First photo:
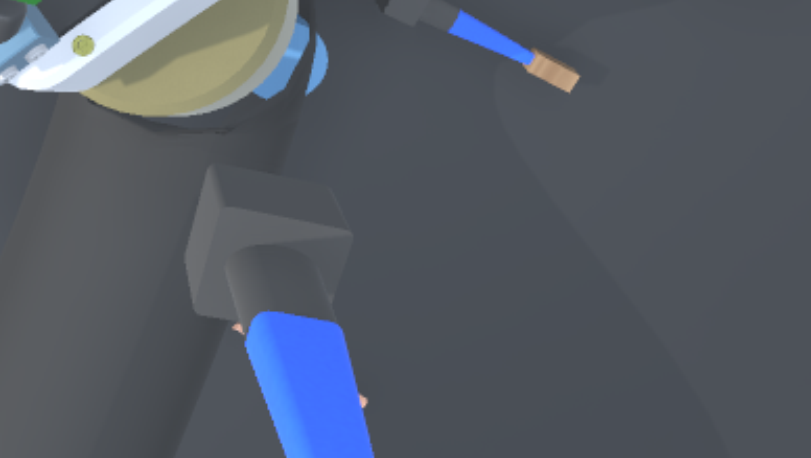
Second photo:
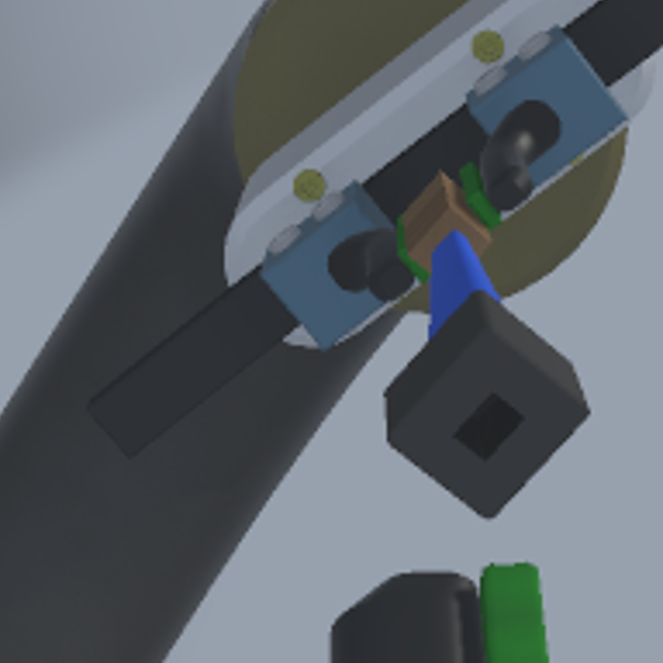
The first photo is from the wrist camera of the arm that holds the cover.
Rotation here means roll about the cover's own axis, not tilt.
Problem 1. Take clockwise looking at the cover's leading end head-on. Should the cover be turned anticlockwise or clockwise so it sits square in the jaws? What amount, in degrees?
11.0° clockwise
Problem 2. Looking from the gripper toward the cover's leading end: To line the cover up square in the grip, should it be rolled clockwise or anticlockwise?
Anticlockwise
